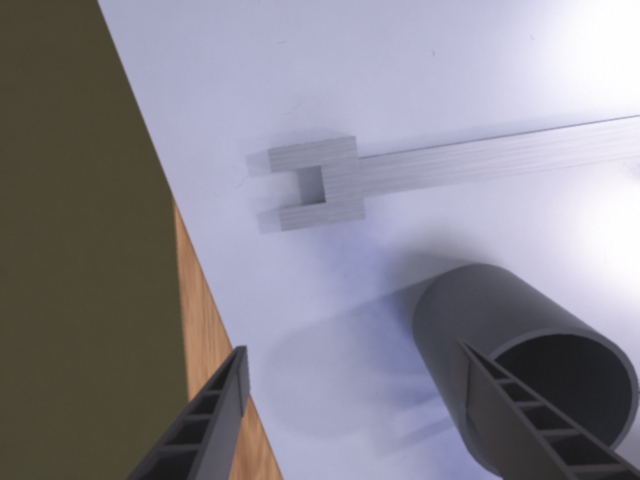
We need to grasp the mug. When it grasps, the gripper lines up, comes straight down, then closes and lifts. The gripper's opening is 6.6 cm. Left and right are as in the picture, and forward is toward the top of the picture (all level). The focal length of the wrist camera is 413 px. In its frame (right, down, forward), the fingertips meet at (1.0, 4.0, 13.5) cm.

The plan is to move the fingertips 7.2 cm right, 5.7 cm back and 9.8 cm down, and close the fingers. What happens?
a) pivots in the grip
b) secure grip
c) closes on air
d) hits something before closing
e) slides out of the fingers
b

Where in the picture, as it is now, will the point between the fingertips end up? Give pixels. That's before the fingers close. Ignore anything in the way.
(455, 358)

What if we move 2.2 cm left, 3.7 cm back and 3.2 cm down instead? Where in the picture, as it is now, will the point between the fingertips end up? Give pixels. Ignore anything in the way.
(290, 401)

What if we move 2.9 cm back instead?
(348, 440)
